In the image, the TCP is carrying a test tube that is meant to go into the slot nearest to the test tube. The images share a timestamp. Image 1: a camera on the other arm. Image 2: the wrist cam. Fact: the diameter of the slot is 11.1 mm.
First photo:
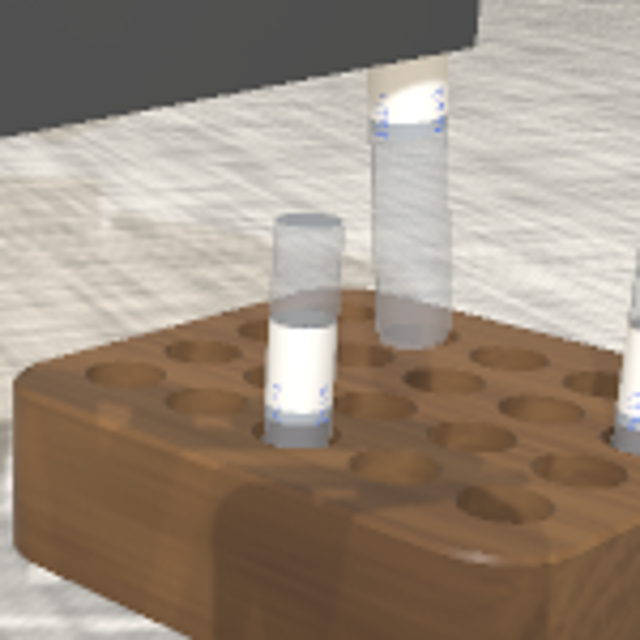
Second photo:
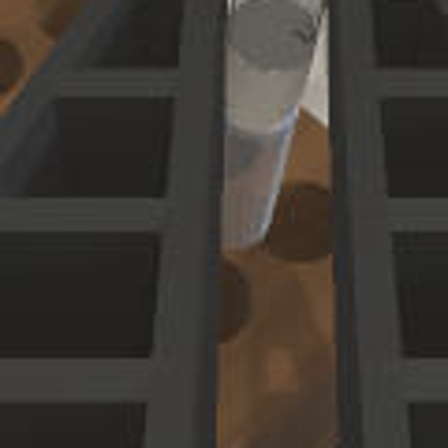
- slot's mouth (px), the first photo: (395, 466)
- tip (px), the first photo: (413, 336)
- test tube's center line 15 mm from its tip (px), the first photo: (410, 207)
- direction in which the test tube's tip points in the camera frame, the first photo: [0.11, 0.87, 0.48]
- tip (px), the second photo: (232, 216)
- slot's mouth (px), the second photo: (205, 300)
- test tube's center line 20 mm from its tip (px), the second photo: (252, 122)
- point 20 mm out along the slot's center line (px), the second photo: (199, 200)
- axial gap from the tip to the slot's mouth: 16.8 mm
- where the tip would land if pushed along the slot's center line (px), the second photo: (235, 300)
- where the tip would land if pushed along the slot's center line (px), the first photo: (400, 477)
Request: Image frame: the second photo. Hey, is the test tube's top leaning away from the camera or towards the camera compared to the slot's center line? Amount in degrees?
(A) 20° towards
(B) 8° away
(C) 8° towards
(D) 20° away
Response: C
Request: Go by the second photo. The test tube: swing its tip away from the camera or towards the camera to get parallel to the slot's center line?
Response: towards
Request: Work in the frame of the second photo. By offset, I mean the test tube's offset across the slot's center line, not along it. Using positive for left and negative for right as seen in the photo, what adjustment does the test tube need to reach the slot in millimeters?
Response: +3.4 mm
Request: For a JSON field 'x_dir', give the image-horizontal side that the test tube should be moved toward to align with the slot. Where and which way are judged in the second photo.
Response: left
